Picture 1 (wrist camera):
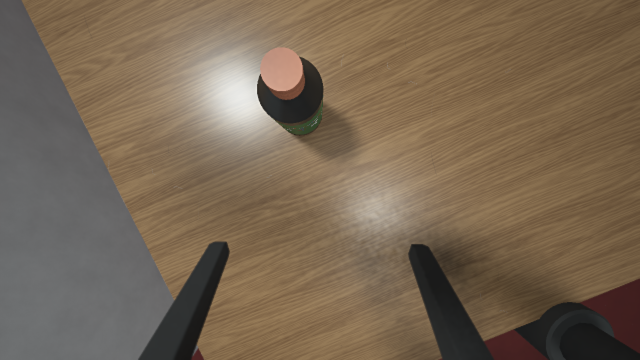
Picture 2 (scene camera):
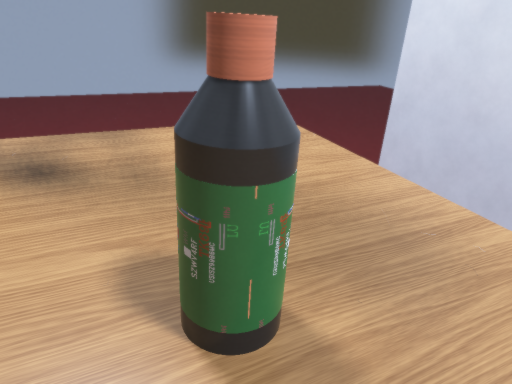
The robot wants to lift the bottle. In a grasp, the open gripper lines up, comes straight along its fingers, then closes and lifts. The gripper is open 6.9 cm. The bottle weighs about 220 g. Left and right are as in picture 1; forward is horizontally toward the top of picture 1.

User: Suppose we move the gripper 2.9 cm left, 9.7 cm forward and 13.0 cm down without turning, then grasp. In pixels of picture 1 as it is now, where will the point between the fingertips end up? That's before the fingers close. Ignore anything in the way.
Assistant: (286, 86)

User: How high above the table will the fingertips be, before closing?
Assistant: 10.3 cm

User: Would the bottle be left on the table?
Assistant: No.

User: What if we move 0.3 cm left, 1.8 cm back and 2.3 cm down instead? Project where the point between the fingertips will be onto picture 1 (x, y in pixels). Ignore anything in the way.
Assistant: (312, 267)

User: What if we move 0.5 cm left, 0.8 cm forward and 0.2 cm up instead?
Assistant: (306, 228)

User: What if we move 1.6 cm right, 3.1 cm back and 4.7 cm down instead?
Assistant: (346, 271)
